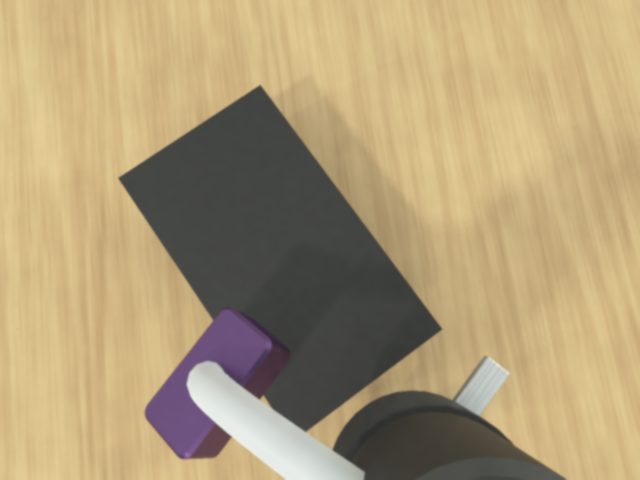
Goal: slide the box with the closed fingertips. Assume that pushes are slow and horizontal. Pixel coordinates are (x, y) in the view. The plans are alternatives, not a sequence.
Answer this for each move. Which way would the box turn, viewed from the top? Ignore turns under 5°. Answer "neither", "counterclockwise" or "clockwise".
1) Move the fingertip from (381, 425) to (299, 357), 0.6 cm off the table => clockwise
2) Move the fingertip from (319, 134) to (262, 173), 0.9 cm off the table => counterclockwise
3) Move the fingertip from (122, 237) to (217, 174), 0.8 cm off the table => clockwise
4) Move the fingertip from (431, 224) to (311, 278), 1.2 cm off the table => clockwise
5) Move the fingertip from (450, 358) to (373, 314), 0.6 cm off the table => neither
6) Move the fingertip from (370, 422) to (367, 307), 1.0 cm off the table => counterclockwise
